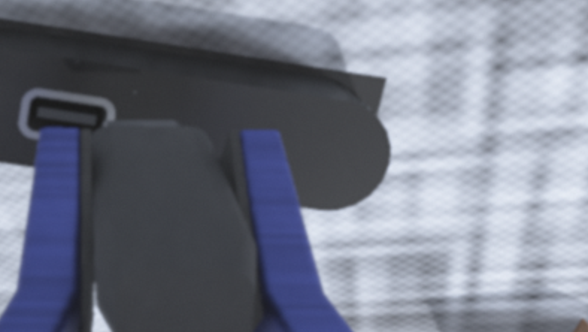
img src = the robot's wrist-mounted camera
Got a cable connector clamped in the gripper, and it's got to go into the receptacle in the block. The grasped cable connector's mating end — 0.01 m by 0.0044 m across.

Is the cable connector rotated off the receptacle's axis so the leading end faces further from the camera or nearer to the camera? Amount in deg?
0 degrees
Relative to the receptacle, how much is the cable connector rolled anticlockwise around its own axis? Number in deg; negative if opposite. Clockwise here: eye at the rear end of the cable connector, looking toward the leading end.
9
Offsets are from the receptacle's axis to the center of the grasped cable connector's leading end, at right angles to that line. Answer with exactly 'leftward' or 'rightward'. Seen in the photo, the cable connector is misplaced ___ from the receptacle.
rightward
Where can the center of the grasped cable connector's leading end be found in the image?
(140, 135)
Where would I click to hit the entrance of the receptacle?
(66, 118)
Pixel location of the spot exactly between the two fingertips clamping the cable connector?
(152, 164)
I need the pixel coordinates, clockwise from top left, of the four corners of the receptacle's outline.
(30, 94), (109, 106), (102, 141), (24, 130)
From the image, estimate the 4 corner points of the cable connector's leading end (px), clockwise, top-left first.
(102, 119), (180, 120), (178, 152), (101, 151)
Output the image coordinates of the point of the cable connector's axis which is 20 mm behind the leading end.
(158, 207)
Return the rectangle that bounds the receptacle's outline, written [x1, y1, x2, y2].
[24, 94, 109, 141]
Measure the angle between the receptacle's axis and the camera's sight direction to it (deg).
21
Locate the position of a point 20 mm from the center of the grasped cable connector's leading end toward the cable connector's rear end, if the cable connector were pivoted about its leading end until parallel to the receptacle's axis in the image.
(157, 206)
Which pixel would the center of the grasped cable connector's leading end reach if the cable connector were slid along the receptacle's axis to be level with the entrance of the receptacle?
(136, 118)
